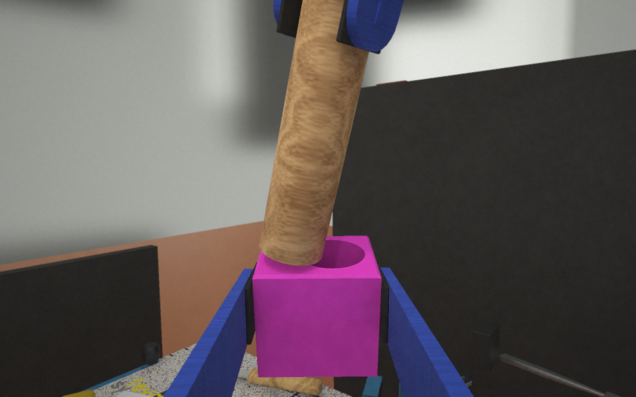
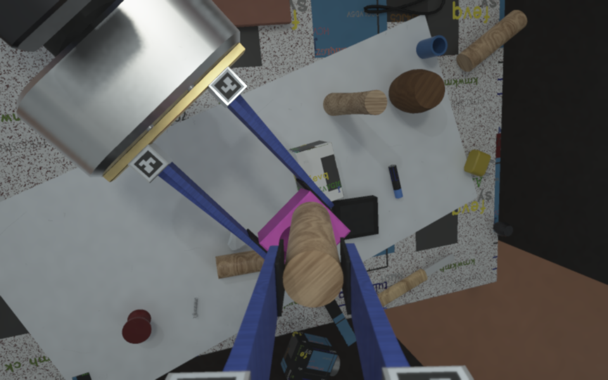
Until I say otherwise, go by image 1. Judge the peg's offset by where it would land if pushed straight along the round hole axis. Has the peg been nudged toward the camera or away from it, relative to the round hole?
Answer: Toward it
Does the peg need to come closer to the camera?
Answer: No.
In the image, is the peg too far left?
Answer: Yes
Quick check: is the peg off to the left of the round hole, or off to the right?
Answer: It's off to the left.
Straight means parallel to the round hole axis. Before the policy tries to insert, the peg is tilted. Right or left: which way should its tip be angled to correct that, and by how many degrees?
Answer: Right, 12 degrees
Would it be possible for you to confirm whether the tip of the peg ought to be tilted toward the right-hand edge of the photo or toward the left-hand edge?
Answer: It ought to be tilted toward the right-hand edge.
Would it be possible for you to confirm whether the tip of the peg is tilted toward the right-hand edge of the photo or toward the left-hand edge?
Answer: It is tilted toward the left-hand edge.
